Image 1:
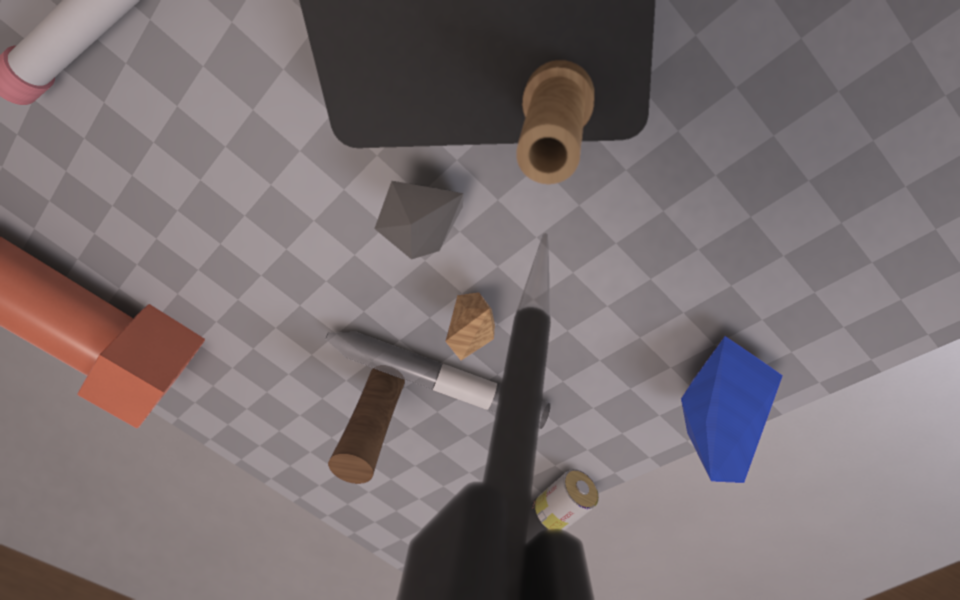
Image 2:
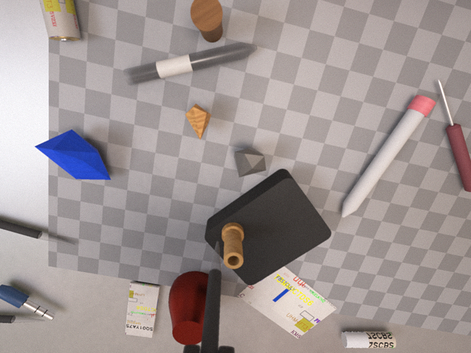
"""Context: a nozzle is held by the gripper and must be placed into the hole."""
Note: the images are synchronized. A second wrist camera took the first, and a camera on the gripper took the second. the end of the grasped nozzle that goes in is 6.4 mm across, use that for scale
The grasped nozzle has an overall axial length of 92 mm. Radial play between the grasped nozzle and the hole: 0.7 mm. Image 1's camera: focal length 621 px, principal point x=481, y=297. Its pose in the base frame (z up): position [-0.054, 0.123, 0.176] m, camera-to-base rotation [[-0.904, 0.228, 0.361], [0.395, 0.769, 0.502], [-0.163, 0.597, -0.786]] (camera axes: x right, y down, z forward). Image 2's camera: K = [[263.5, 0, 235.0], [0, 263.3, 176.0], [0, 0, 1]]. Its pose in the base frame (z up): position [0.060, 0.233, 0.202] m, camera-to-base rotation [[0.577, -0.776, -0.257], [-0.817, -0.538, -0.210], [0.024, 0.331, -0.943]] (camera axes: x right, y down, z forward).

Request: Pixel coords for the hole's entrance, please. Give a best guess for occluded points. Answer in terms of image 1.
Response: x=547, y=155

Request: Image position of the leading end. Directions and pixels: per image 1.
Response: x=545, y=235

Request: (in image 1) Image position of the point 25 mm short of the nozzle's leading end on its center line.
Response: x=534, y=305

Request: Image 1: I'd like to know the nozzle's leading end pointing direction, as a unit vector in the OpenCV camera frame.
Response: [0.16, -0.60, 0.78]

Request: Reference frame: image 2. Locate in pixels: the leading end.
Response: x=217, y=242

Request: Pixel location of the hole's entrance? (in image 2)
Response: x=233, y=260

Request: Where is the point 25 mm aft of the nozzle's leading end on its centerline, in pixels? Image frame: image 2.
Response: x=215, y=268

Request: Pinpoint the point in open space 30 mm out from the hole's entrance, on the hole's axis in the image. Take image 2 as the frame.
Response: x=234, y=295

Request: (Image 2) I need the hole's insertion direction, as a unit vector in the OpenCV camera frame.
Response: [-0.02, -0.33, 0.94]

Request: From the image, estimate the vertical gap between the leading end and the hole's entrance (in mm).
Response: 1

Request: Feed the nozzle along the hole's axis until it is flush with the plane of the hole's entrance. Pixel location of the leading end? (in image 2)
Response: x=217, y=241

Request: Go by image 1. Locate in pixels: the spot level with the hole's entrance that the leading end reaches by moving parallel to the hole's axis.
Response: x=545, y=232

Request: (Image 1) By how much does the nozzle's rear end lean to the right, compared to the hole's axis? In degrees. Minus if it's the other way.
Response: 0

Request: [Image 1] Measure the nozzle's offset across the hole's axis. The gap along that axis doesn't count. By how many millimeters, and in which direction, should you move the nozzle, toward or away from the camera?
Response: 18 mm toward the camera

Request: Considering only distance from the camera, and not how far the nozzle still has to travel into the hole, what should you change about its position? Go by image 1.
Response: Move it closer to the camera

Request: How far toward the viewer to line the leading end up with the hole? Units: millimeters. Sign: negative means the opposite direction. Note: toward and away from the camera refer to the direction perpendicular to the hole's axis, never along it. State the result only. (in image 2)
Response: -15

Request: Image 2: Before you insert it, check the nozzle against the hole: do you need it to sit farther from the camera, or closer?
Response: Farther
